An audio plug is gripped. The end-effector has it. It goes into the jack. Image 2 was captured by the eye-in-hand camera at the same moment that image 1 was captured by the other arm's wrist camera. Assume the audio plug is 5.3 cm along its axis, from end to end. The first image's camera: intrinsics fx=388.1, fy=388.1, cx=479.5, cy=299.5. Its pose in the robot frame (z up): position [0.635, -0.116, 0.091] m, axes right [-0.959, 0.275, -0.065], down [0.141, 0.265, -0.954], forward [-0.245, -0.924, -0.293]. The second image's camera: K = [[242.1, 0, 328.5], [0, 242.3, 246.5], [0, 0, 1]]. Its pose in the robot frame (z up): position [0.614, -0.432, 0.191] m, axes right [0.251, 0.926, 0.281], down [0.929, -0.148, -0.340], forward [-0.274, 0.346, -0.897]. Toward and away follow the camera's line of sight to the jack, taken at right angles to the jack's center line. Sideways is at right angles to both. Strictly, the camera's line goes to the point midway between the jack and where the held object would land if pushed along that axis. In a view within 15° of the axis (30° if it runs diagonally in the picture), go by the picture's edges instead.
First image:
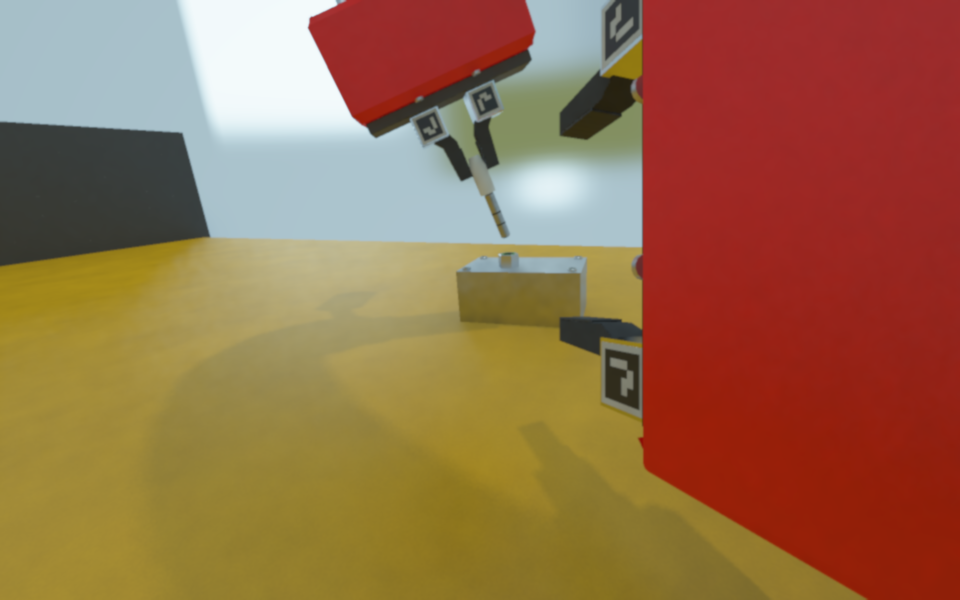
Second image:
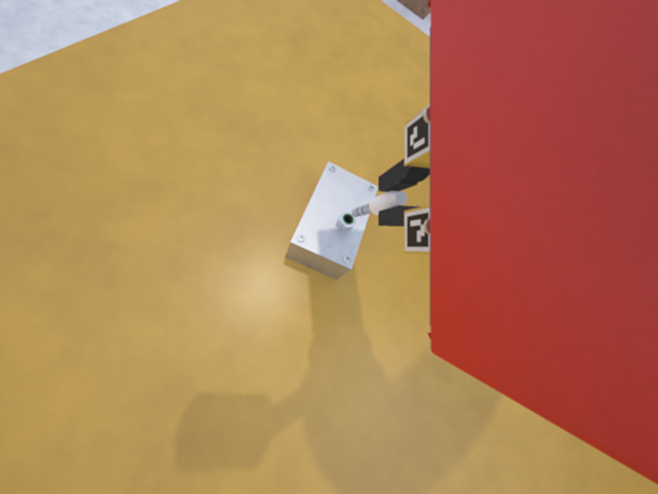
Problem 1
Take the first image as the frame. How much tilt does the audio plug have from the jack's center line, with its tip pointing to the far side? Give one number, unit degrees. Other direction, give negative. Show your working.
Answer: If it were straight, the audio plug would be seen about 82° from end-on
It's seen about 78° from end-on
Its back end leans 82 - 78 = 4° to the near side, so its tip points to the far side
Answer: 4
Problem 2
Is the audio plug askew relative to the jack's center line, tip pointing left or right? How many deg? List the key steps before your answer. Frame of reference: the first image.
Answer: Tip at [506, 237]
50 mm back along its center line: [475, 161]
If it were straight, that would be at [502, 155]
The difference has a component of 27.3 px left
At about 1.64 px/mm, that's 27.3 / 1.64 = 16.6 mm
Its back end leans asin(16.6 / 50) = 19° that way, so its tip points right
Answer: right, 19 degrees
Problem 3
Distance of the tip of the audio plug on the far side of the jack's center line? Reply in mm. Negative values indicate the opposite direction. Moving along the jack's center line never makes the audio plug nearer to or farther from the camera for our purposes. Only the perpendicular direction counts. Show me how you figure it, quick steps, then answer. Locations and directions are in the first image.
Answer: The first image: tip at [506, 237], jack at [508, 253]
The second image: tip at [355, 212], jack at [348, 218]
Let g be the gap along the axis, d the offset away from the first image's camera, and s the offset to the right in the first image
s ≈ -0.8 mm
In the first image it looks 10.8 mm out along the axis: 0.98 g + 0.18 d = 10.8
In the second image it looks 1.2 mm across the axis (right is positive): -0.86 d - 0.51 s = 1.2
Solving: g = 11.2 mm, d = -0.9 mm
Answer: -0.9
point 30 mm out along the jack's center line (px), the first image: [506, 207]
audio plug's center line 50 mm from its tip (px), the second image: [397, 199]
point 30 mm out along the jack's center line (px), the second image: [365, 197]
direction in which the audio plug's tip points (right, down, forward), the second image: [-0.31, 0.00, 0.95]
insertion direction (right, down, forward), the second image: [-0.28, 0.34, 0.90]
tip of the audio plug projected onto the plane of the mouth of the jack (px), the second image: [349, 220]
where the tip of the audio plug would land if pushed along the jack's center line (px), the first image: [507, 254]
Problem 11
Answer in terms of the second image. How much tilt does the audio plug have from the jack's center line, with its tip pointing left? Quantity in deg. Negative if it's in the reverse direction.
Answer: 14
